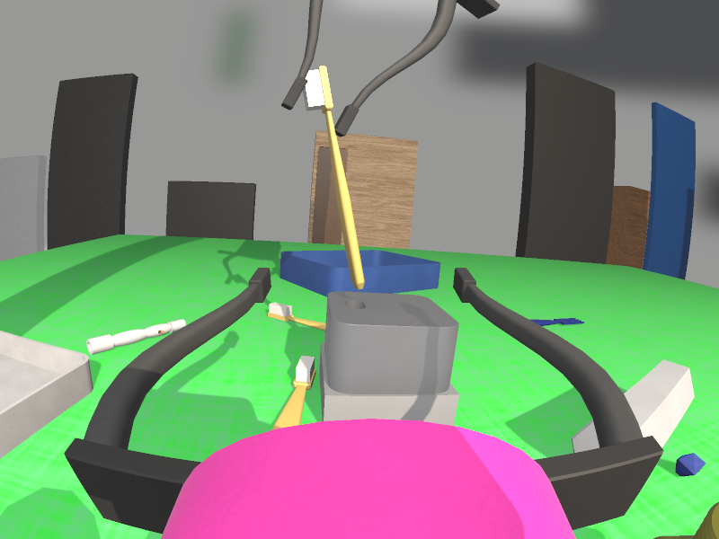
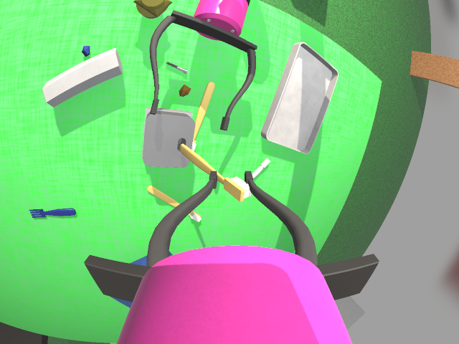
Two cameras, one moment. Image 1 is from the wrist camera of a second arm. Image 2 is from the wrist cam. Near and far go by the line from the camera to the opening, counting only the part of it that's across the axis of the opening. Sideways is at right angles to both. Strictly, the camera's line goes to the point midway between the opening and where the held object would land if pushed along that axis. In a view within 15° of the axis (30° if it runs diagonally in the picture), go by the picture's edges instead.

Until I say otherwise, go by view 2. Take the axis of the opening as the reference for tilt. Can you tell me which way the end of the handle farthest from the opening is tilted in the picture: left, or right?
Right
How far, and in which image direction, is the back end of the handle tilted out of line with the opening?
11.8° to the right
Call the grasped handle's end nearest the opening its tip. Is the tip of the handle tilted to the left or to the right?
The tip is tilted to the left.
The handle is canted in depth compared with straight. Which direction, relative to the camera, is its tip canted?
Toward the camera
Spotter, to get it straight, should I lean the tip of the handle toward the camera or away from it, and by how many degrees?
Away from the camera, 8.1°
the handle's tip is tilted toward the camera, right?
yes
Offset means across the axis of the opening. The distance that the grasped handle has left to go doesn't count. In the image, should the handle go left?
No
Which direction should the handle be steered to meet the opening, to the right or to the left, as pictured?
It should be steered to the right.
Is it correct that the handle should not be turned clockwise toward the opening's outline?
No
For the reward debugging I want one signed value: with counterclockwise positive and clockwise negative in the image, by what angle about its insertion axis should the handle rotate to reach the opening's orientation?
-10.3°
